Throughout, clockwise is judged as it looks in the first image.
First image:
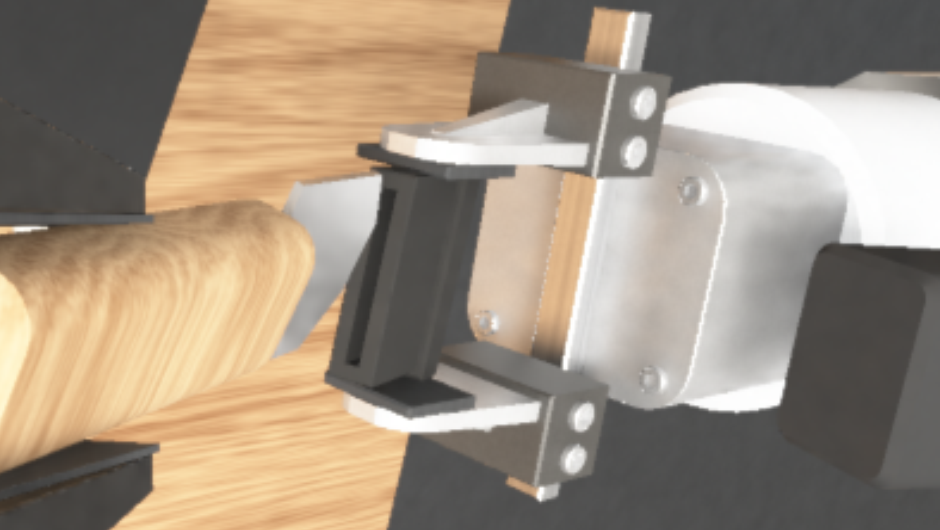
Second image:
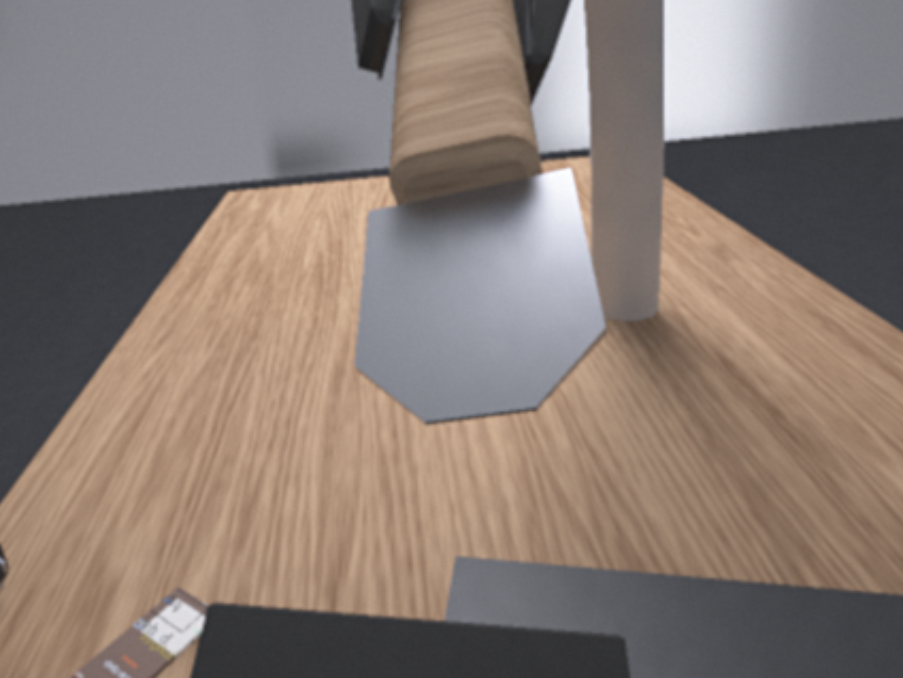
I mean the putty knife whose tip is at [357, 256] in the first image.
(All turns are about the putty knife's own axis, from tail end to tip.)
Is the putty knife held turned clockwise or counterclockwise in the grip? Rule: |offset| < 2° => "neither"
clockwise

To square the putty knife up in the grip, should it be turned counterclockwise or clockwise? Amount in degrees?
29.8° counterclockwise
